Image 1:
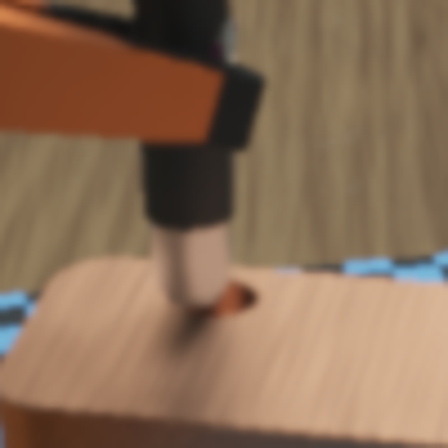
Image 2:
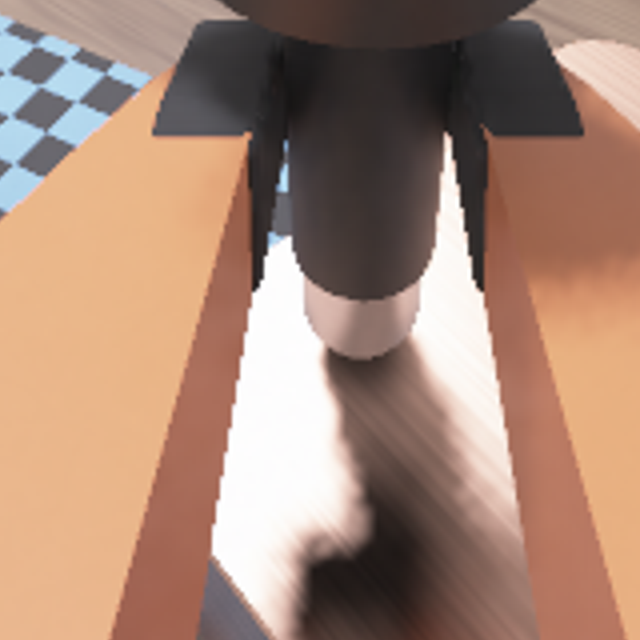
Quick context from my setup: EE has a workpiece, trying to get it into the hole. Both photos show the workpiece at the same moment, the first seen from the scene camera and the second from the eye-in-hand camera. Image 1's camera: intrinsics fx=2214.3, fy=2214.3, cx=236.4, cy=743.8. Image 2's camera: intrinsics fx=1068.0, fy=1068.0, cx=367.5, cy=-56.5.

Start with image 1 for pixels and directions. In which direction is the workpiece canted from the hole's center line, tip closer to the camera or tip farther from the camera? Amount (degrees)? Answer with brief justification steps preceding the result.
Tip at [193, 293]
30 mm back along its center line: [185, 121]
If it were straight, that would be at [185, 121]
The difference has a component of 0.0 px farther from the camera
At about 2.57 px/mm, that's 0.0 / 2.57 = 0.0 mm
Its rear end leans asin(0.0 / 30) = 0° that way
Answer: 0 deg
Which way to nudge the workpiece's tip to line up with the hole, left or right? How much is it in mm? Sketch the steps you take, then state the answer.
Tip at [193, 293], hole at [219, 297]
Gap along the axis ≈ 2.6 mm
Pushed straight in, it lands at [194, 307]
Its miss has a component of 25.9 px left
Scale that way ≈ 5.94 px/mm
Offset = 25.9 / 5.94 = 4.4 mm
Answer: 4.4 mm right
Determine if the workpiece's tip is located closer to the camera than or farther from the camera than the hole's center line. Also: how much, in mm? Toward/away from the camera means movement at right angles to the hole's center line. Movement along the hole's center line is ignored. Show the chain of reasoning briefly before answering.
Image 1: tip at [193, 293], hole at [219, 297]
Image 2: tip at [360, 318], hole at [360, 291]
Let g be the gap along the axis, d the offset away from image 1's camera, and s the offset to the right in image 1
s ≈ -4.4 mm
In image 1 it looks 0.9 mm out along the axis: 0.89 g + 0.46 d = 0.9
In image 2 it looks 0.2 mm across the axis (right is positive): -0.85 d + 0.53 s = 0.2
Solving: g = 2.6 mm, d = -3.0 mm
Answer: 3.0 mm closer
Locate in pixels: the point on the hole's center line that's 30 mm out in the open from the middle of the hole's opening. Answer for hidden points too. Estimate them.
[213, 128]
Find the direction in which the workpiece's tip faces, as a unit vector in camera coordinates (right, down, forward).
[0.03, 0.78, 0.63]
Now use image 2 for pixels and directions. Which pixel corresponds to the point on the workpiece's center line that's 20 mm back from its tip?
[364, 205]
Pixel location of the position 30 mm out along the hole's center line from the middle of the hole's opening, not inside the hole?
[365, 115]
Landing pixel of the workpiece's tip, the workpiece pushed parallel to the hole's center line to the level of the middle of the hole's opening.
[360, 331]
